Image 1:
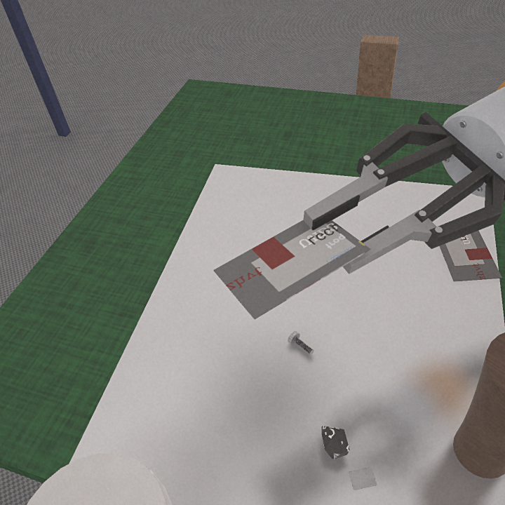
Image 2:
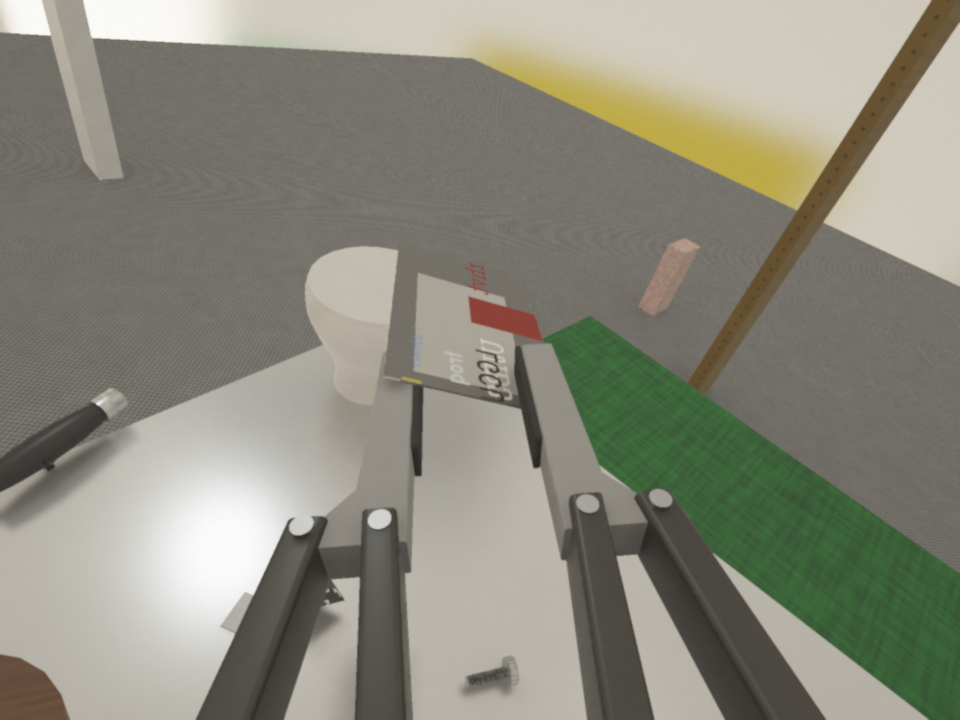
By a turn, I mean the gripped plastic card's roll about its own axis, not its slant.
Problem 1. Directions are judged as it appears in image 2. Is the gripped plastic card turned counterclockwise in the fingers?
No
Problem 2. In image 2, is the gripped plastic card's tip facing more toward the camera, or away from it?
Away
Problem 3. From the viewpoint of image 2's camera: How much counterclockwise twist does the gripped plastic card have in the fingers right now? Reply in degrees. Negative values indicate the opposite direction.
-21
